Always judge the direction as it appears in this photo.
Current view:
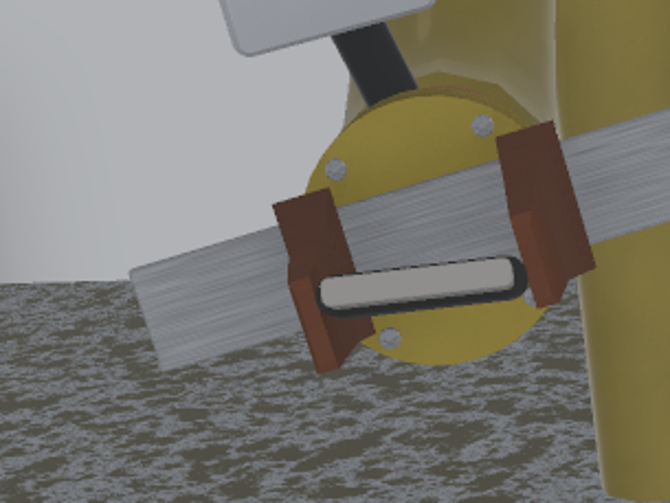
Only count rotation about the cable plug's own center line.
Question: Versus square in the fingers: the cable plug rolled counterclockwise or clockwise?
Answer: Clockwise
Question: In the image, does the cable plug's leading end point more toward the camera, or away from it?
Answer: Toward
